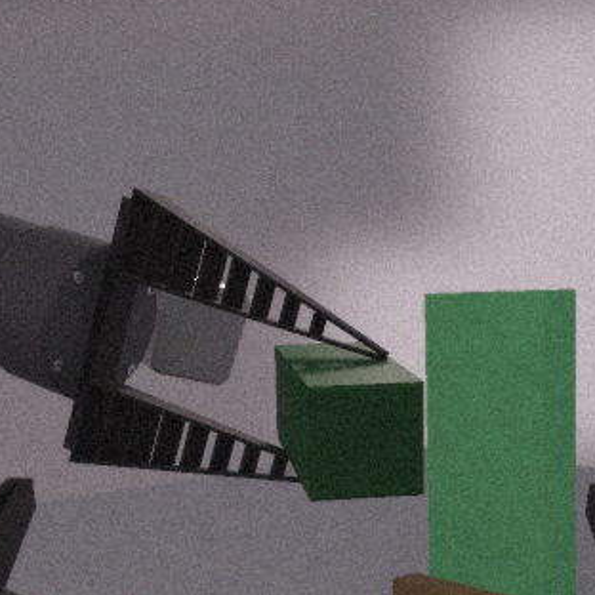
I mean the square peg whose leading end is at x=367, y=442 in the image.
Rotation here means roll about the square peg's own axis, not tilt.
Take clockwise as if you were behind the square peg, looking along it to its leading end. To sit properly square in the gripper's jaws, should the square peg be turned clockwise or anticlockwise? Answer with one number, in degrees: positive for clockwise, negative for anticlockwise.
-17

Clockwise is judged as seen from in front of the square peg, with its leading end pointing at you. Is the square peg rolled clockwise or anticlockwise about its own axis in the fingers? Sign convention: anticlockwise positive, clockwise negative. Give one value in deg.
17

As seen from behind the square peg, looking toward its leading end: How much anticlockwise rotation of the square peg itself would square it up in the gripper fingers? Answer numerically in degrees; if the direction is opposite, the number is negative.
17
